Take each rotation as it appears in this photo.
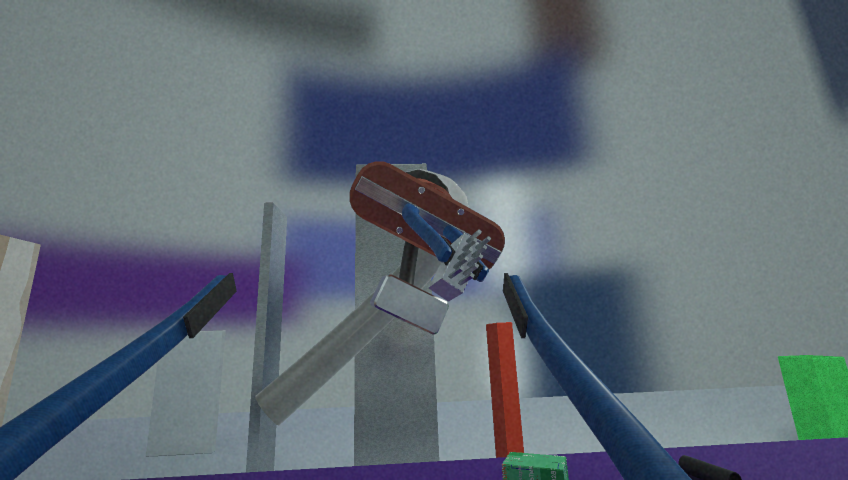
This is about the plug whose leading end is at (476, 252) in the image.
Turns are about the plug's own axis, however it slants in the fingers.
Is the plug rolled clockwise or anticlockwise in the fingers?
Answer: clockwise
